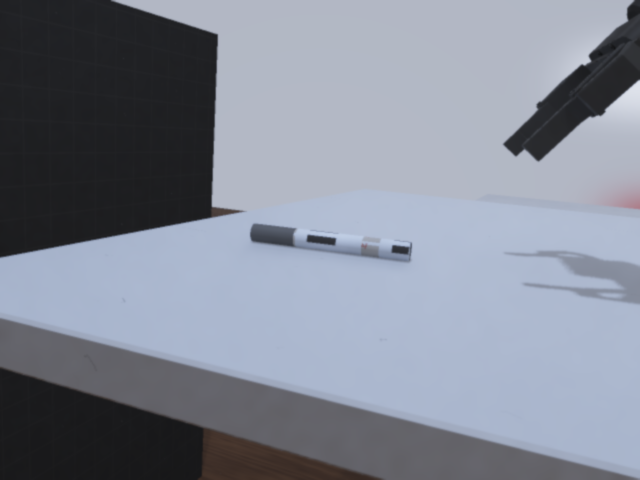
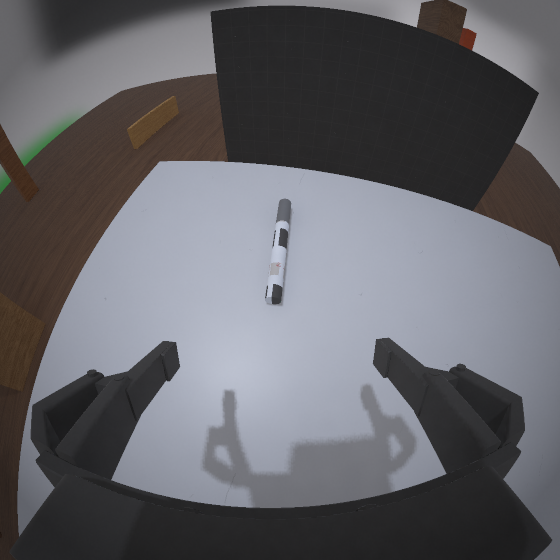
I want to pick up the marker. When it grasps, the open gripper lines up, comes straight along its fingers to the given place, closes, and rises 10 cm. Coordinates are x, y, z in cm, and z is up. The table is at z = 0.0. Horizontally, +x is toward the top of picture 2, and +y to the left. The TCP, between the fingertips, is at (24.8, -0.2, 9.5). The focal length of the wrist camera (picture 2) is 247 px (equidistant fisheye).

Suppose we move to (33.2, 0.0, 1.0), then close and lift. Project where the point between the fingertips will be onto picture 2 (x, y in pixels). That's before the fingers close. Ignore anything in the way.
(275, 292)

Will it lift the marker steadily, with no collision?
Yes.
